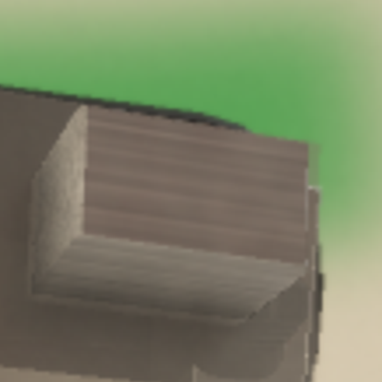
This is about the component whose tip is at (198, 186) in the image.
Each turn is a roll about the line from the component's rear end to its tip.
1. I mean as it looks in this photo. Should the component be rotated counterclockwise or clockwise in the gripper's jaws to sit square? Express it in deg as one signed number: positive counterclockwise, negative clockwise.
2
